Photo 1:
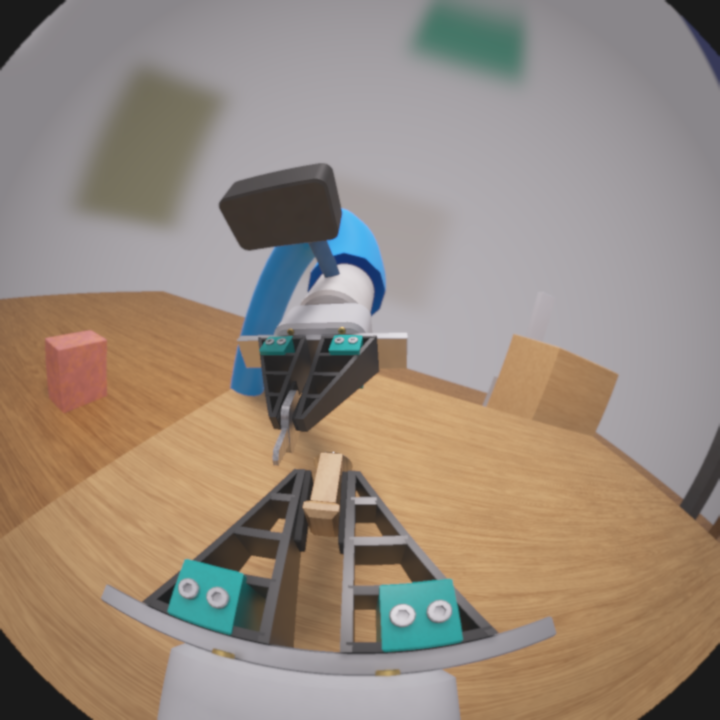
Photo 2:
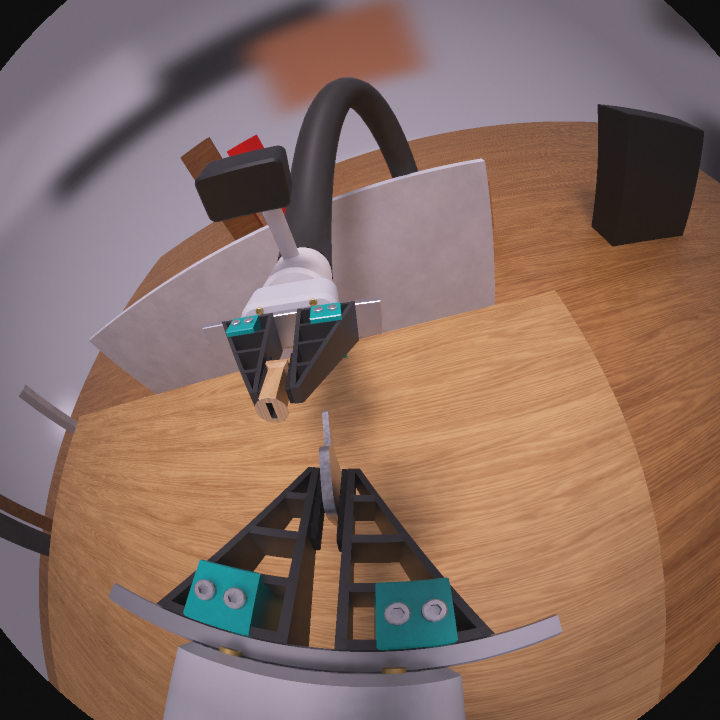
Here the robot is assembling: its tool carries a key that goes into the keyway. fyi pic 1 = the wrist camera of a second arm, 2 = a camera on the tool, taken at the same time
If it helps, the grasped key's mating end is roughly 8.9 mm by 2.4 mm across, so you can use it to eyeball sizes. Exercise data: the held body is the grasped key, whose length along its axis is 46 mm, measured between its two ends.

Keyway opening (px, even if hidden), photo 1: (333, 465)
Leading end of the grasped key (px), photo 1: (275, 463)
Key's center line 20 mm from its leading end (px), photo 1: (285, 435)
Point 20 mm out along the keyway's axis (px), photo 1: (339, 429)
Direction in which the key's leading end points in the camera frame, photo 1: [0.03, 0.29, -0.96]
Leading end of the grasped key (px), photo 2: (326, 412)
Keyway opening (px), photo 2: (271, 410)
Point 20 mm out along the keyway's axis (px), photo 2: (262, 448)
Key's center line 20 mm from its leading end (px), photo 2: (330, 455)
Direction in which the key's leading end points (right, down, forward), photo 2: [-0.15, -0.68, 0.72]
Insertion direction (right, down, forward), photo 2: [-0.06, -0.55, 0.83]
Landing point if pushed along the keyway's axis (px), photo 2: (326, 411)
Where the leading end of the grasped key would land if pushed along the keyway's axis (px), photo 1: (275, 463)
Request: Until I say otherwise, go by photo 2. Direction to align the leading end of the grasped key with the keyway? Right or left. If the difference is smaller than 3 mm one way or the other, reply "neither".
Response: Left
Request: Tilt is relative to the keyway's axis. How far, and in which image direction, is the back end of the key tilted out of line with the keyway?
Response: 7° to the right
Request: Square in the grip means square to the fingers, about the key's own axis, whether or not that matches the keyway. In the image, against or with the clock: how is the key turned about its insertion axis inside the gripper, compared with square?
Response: against the clock
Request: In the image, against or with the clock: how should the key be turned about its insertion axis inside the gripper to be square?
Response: with the clock
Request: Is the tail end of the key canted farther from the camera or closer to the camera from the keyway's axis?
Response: Farther
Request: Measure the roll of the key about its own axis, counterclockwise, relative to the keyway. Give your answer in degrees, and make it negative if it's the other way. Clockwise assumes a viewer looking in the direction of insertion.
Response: +2
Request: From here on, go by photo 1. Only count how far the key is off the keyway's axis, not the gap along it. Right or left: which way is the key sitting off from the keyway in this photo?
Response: left
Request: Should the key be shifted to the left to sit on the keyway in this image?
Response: No
